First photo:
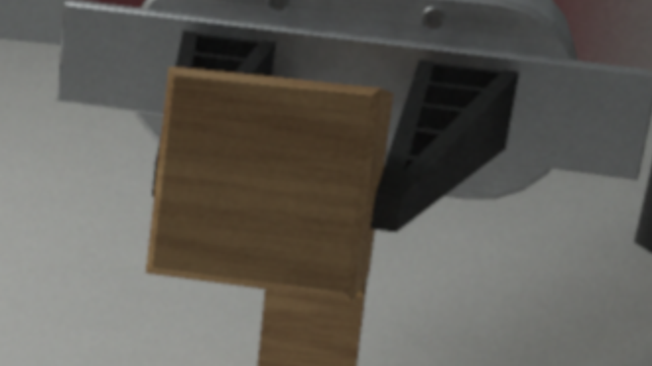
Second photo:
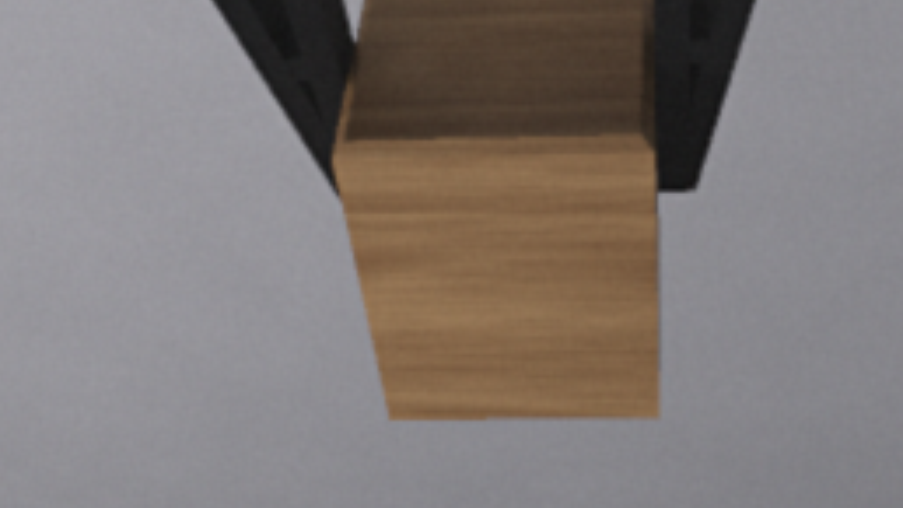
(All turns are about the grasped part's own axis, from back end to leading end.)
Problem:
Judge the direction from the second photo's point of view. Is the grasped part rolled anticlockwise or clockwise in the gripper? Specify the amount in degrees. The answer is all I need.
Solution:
2 deg clockwise
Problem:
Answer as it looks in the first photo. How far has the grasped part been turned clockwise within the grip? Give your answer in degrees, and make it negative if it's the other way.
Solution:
-2
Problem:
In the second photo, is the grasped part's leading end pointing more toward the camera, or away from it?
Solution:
away
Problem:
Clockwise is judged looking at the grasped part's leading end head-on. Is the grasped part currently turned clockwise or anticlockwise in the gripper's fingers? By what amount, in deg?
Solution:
2 deg anticlockwise
